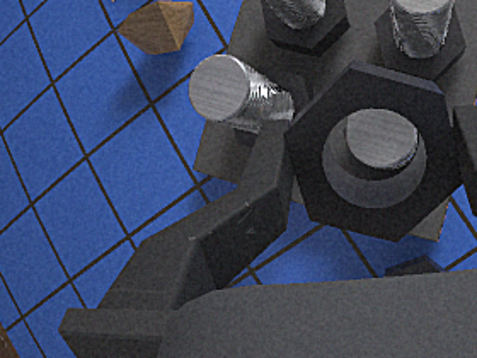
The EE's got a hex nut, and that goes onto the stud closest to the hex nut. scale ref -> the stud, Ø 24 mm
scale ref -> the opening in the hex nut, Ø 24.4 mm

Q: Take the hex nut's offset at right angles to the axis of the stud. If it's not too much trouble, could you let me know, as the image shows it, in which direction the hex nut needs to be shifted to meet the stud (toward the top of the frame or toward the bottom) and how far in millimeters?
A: Toward the top of the frame, 4.1 mm
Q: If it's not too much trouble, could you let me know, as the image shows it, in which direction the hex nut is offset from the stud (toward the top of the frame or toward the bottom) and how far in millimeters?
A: Toward the bottom of the frame, 4.1 mm
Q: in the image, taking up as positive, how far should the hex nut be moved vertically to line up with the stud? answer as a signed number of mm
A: +4.1 mm
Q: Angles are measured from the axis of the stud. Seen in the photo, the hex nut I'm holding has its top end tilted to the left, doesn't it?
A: No
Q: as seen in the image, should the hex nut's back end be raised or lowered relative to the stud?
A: it should be raised.
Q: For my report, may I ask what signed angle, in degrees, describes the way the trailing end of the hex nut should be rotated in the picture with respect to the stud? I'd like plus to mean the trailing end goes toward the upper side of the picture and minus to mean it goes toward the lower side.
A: +18°
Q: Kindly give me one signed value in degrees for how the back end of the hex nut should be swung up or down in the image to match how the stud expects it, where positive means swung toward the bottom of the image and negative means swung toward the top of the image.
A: -18°
